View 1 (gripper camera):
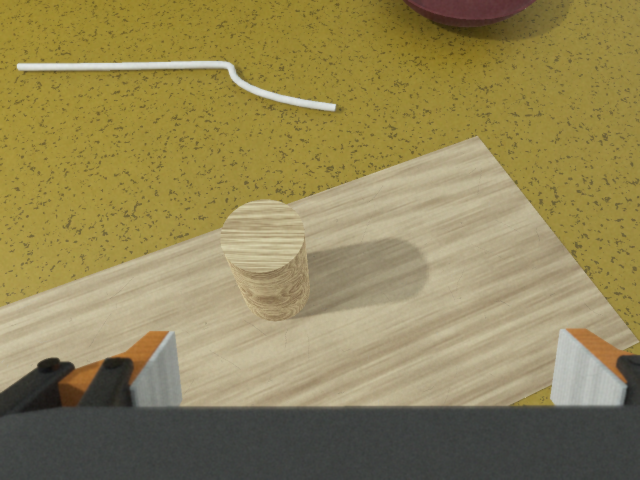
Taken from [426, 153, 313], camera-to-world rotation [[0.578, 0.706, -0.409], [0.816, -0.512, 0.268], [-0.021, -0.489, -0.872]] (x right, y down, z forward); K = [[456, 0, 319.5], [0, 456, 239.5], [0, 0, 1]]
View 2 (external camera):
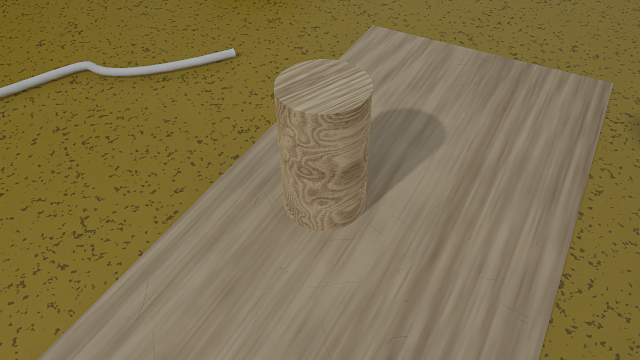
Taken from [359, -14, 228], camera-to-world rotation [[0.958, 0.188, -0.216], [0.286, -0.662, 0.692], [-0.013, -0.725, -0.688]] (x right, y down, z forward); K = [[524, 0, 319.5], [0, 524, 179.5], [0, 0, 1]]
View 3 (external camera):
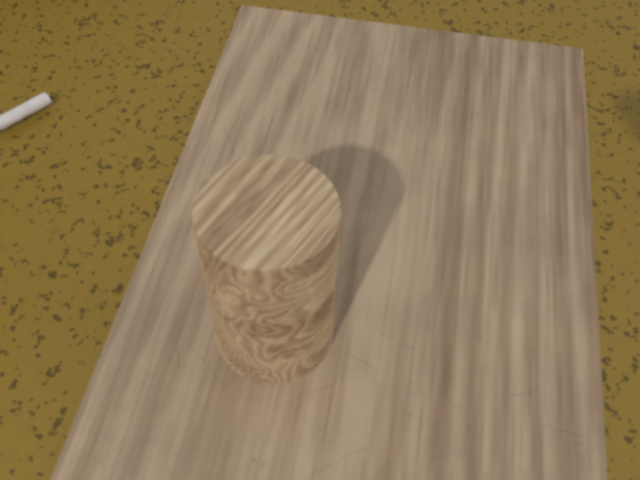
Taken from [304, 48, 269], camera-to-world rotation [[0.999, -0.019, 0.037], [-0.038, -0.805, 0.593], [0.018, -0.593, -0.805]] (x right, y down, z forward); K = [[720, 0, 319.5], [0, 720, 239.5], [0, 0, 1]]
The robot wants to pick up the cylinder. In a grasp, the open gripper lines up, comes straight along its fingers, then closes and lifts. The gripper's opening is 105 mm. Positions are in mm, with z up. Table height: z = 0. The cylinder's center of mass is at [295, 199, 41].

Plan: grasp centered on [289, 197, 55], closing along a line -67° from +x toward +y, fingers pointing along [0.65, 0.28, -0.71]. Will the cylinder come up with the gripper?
Yes
